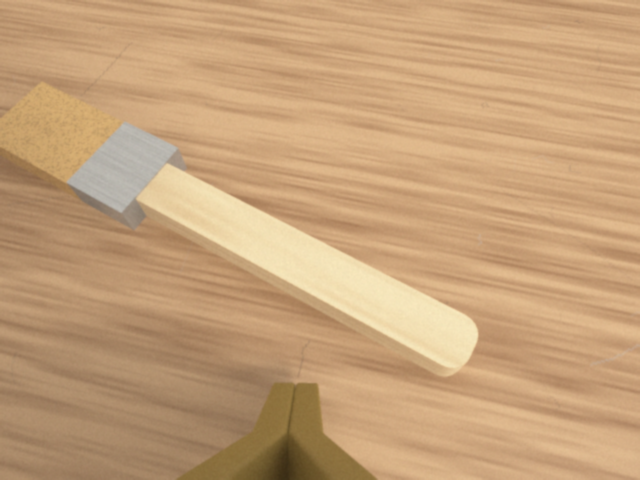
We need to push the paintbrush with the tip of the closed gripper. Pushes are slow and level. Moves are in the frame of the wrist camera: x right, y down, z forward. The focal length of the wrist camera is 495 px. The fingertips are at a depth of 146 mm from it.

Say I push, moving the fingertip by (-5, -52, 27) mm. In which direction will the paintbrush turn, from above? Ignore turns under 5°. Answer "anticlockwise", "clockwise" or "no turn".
anticlockwise

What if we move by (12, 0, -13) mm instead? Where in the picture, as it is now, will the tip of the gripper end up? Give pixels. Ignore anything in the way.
(339, 434)
